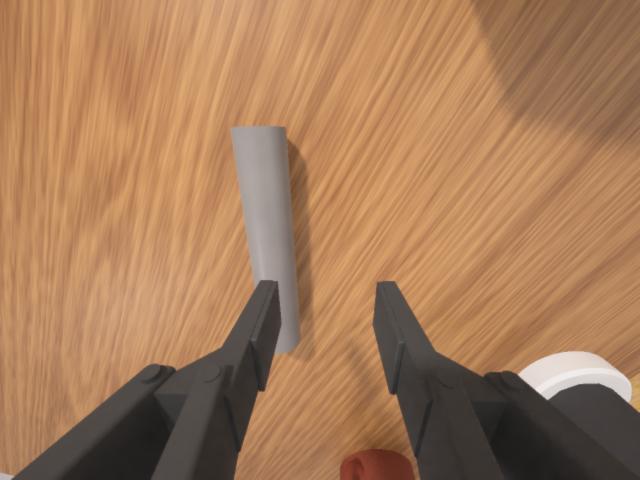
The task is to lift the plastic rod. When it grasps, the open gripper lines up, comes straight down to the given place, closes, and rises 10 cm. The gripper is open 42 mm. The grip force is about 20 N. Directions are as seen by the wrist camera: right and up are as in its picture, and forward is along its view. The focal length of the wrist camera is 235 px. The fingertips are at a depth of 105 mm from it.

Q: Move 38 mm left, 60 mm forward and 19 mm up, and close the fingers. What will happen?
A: It's held firmly, and lifts cleanly.

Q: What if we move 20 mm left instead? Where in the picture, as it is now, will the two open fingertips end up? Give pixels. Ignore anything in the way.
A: (234, 302) and (328, 303)

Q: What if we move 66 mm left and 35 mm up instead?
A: (132, 224) and (224, 224)

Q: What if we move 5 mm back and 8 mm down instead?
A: (278, 323) and (377, 325)

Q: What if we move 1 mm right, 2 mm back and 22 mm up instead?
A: (280, 254) and (377, 254)

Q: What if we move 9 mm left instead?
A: (260, 302) and (354, 303)

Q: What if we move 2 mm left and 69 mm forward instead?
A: (293, 278) and (350, 278)

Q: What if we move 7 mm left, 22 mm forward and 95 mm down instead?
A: (274, 467) and (352, 469)
